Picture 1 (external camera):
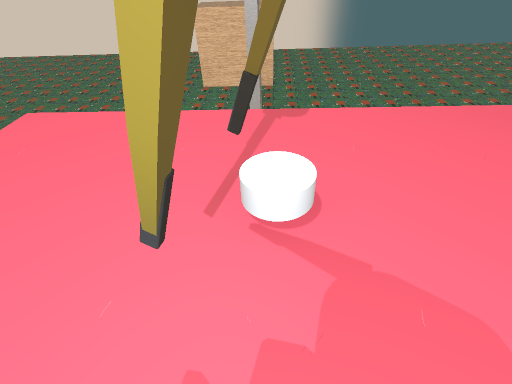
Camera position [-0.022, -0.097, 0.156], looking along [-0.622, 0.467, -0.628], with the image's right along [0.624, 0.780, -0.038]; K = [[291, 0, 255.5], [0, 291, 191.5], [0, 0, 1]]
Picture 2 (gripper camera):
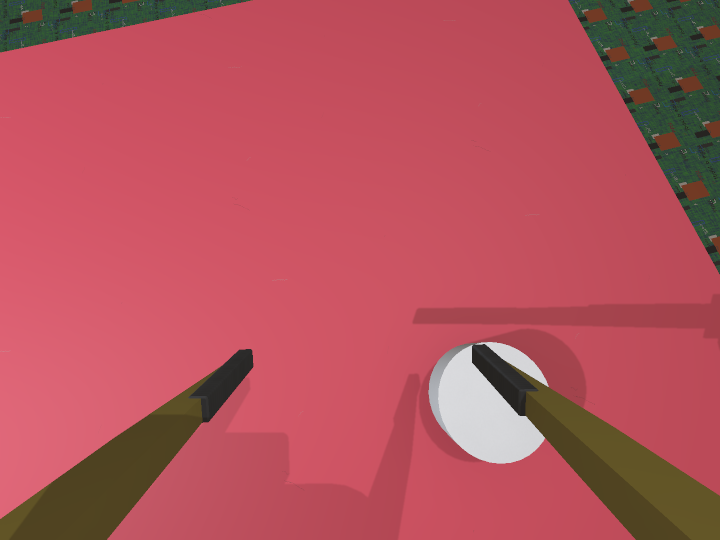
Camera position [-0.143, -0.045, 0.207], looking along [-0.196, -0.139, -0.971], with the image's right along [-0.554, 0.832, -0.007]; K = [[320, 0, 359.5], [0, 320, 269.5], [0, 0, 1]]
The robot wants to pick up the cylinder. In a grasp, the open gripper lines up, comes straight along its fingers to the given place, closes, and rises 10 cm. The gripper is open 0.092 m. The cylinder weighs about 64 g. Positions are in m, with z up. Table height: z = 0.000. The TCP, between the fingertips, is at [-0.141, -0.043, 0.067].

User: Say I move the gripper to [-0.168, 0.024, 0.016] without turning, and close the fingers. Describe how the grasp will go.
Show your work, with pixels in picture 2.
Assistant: Open fingertips: [406, 383] and [569, 379]
Their height above the table: 0.016 m
Way in: clear.
The fingers overlap it by 0.011 m from their tips.
Width at the pads: 0.059 m
Once gripped, the pads press on it about 5° from head-on.
Weight: about 64 g
Center of mass: [486, 396]
The pads can hold that.
Answer: It's held firmly, and lifts cleanly.

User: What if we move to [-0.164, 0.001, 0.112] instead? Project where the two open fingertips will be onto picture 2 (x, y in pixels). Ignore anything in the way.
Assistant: [375, 383] and [703, 377]

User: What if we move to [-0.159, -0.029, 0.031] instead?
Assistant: [317, 342] and [489, 338]

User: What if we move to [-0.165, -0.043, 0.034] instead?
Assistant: [301, 318] and [472, 314]

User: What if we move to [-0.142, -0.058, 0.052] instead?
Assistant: [240, 338] and [434, 334]
